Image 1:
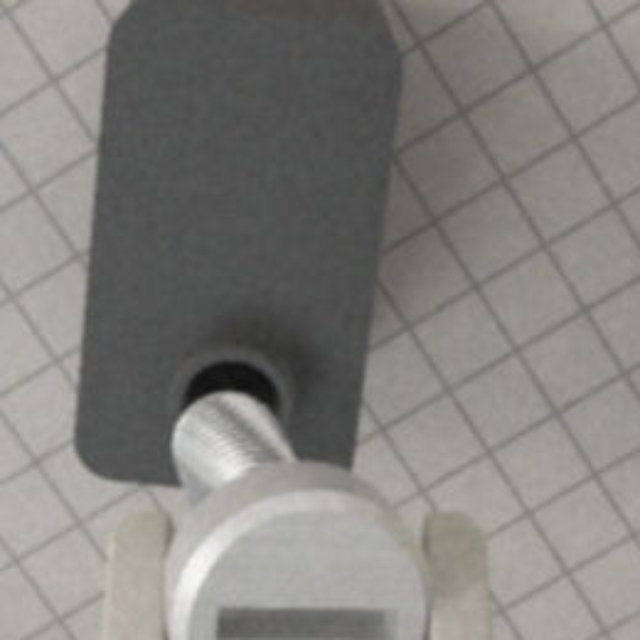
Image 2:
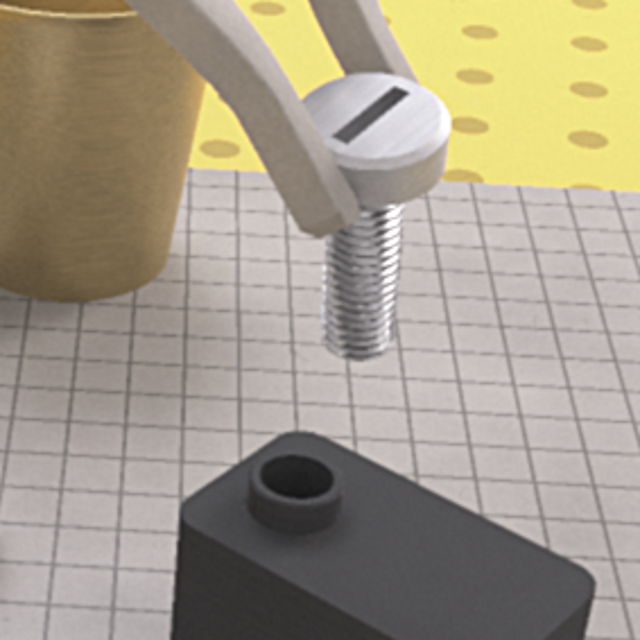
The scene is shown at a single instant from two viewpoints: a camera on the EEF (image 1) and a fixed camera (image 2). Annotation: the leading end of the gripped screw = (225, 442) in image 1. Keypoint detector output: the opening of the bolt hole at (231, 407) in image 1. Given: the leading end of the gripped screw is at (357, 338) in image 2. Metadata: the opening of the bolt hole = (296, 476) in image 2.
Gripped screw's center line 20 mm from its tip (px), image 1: (264, 528)
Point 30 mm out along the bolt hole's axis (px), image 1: (218, 529)
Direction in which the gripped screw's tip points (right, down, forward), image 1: [-0.20, -0.19, 0.96]
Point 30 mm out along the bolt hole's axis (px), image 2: (317, 298)
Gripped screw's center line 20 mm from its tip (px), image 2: (364, 223)
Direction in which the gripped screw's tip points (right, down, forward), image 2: [0.06, 0.70, 0.71]
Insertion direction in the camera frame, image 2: [-0.03, 0.82, 0.57]
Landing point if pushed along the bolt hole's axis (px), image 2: (337, 496)
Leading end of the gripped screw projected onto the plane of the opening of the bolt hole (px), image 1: (236, 345)

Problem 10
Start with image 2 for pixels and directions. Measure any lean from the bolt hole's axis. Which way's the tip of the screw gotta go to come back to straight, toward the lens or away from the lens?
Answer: Toward

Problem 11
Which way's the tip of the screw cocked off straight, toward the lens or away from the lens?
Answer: Away

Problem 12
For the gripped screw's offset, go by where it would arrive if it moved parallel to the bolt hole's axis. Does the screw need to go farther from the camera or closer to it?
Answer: Farther from the camera, by 4 mm.

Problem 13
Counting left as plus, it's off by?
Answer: -6 mm

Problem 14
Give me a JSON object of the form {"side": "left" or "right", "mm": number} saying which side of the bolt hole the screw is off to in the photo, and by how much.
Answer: {"side": "right", "mm": 6}

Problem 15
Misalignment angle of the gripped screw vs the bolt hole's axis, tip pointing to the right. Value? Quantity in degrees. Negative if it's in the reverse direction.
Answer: 3
